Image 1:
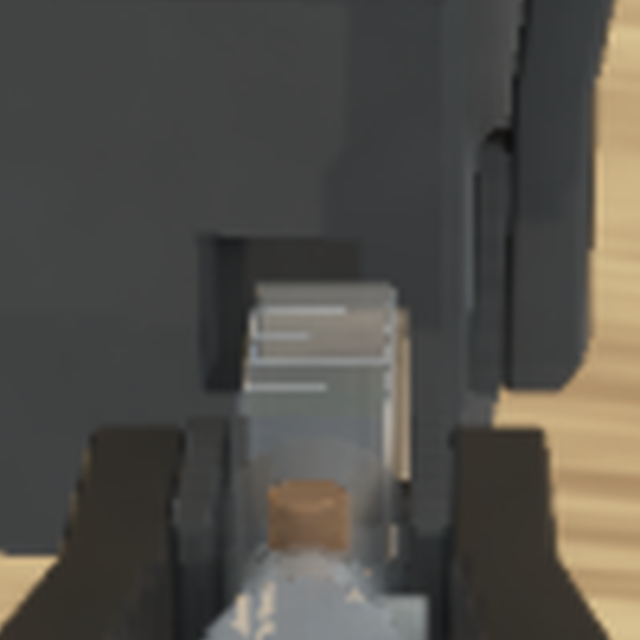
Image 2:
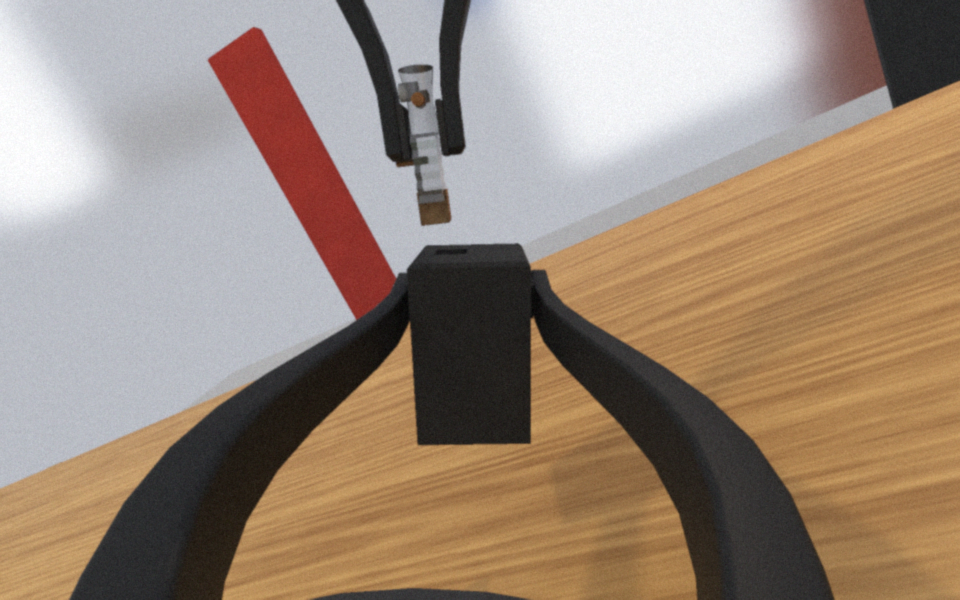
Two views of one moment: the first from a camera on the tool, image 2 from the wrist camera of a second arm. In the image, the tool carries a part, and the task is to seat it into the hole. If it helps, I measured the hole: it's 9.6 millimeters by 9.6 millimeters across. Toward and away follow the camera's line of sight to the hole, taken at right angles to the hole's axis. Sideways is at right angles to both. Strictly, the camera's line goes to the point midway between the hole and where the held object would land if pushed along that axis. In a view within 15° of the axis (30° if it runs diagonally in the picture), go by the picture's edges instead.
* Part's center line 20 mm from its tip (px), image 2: (427, 154)
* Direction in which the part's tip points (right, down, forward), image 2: [0.12, 0.96, 0.24]

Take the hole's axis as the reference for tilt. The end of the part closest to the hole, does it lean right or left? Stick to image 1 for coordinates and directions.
It leans left.

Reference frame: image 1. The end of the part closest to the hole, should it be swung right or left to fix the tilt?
It should be swung right.
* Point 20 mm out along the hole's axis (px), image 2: (448, 183)
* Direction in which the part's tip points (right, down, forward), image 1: [0.01, -0.38, 0.92]

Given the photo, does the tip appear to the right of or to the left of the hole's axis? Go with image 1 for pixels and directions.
Right
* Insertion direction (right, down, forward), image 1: [0.10, -0.38, 0.92]
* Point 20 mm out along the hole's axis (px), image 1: (229, 433)
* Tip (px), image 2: (436, 223)
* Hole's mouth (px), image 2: (451, 251)
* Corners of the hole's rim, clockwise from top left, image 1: (196, 234), (361, 239), (362, 397), (199, 391)
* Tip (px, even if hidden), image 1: (331, 382)
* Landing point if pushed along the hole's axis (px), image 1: (348, 334)
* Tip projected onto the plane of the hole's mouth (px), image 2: (438, 251)

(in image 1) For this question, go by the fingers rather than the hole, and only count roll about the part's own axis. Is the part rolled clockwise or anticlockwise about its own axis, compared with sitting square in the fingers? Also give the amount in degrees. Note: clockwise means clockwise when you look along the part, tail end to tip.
0 degrees
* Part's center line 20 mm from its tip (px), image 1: (320, 514)
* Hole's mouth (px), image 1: (279, 316)

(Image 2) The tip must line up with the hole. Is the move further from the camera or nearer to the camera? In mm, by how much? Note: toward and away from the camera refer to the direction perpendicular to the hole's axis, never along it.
Nearer, 1.3 mm

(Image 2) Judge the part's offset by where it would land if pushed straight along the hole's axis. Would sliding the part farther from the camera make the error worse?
Yes
